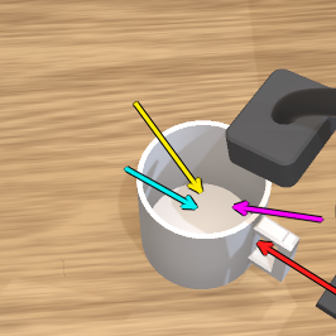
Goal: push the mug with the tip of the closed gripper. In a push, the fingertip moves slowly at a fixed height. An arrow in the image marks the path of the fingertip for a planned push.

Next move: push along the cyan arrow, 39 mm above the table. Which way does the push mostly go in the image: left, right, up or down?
right

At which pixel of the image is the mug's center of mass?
[208, 216]

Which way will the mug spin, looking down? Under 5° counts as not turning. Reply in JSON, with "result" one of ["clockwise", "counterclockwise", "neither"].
{"result": "neither"}
